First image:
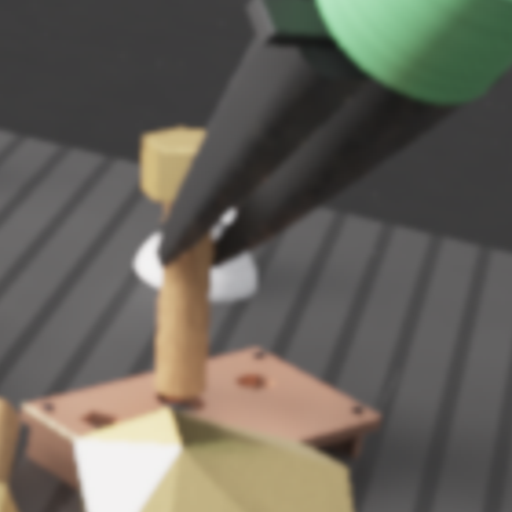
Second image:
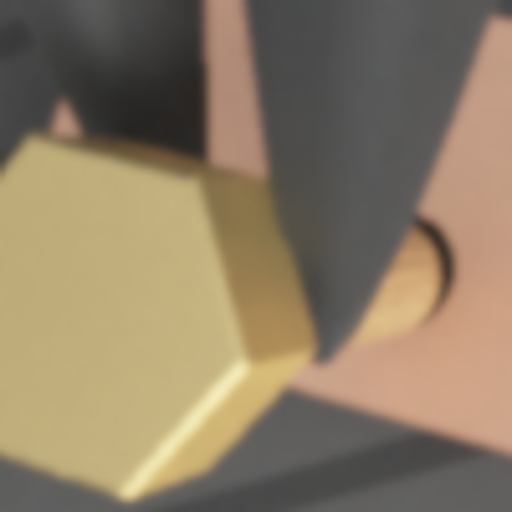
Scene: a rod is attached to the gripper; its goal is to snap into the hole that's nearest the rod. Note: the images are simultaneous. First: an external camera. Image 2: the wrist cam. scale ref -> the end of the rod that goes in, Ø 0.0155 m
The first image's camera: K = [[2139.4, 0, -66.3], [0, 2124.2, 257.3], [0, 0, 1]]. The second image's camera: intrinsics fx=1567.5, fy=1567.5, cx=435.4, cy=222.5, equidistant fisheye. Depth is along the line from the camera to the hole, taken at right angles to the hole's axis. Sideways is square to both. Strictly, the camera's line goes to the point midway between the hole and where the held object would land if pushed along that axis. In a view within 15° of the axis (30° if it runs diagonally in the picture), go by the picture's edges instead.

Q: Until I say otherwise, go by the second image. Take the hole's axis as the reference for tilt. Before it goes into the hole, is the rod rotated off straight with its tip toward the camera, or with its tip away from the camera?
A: It's rotated with its tip away from the camera.
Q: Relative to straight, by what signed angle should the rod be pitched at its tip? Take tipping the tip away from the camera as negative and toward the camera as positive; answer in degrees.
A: +4°
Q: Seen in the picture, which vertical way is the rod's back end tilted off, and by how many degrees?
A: Down, 8°
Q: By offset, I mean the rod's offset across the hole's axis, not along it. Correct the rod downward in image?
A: No
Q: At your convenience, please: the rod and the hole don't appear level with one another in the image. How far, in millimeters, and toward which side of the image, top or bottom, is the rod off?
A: Toward the bottom, 1.5 mm
